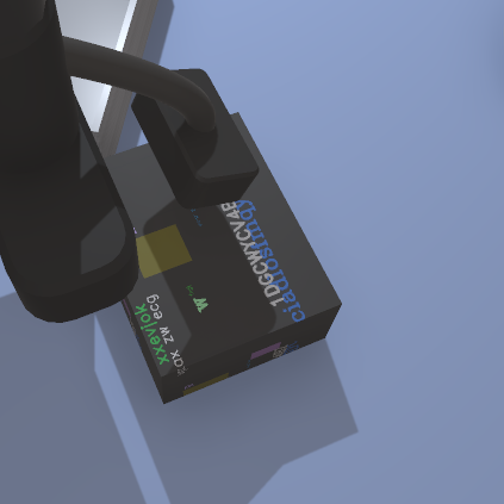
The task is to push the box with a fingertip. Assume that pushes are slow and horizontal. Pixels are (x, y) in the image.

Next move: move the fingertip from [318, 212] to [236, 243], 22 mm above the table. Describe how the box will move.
It slides along with almost no turn.

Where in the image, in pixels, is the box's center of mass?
[201, 254]

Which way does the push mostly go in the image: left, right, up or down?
left
